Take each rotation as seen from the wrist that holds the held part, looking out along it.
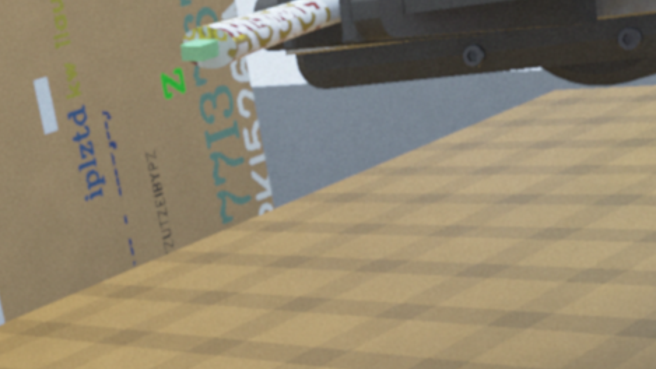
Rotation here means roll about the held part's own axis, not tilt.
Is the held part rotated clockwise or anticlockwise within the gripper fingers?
anticlockwise
